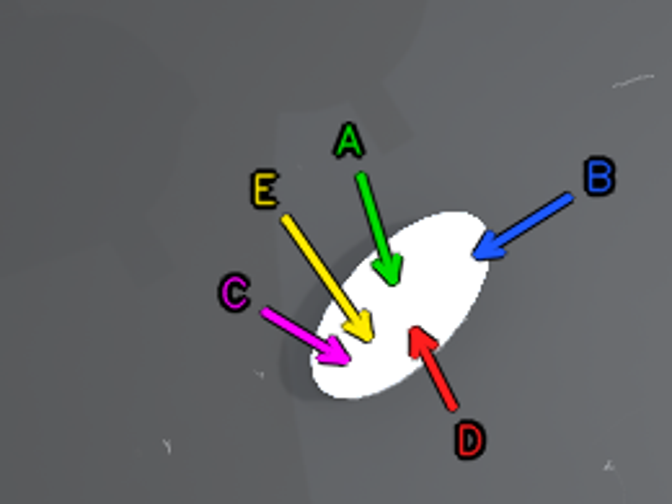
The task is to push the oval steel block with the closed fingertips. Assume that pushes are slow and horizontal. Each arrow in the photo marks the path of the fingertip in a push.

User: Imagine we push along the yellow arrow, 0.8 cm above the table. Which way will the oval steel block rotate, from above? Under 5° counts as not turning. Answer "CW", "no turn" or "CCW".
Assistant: CCW
